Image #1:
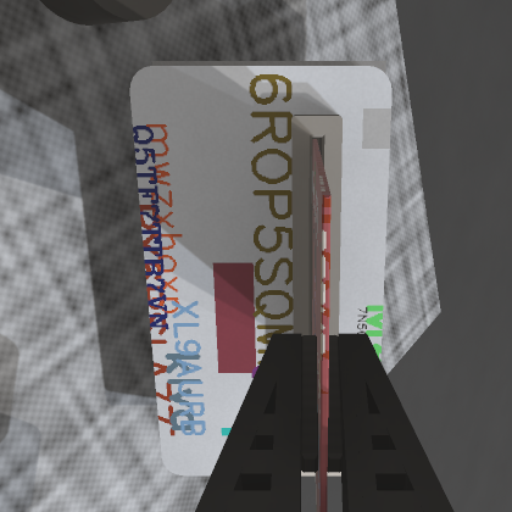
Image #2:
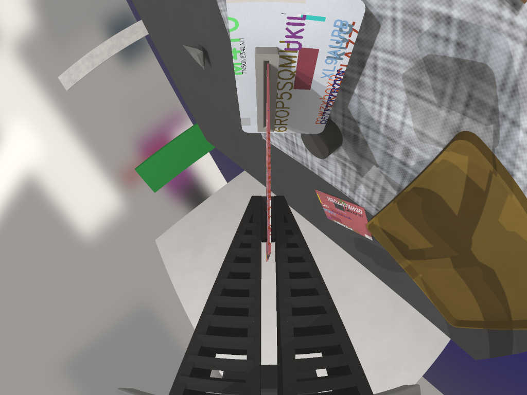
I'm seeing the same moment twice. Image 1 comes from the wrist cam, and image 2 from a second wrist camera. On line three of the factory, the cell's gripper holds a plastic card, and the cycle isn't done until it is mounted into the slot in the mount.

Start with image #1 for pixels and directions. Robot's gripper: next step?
It's lined up and straight, so slide it straight in.

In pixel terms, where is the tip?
(314, 257)

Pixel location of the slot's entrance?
(316, 258)

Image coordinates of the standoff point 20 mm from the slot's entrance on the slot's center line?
(317, 280)

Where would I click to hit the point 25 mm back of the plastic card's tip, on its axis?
(316, 286)

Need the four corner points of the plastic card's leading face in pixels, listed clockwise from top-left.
(312, 145), (316, 145), (315, 357), (312, 357)

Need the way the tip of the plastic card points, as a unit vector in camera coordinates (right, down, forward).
[0.00, -0.35, 0.94]

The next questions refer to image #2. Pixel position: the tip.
(267, 100)

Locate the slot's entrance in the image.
(266, 99)

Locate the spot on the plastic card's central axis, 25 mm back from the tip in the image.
(267, 135)

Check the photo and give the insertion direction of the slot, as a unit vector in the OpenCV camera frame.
[0.00, -0.94, 0.33]

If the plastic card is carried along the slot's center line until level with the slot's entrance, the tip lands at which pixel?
(267, 100)

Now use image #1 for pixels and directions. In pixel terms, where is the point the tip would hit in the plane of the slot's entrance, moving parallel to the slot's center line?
(314, 257)
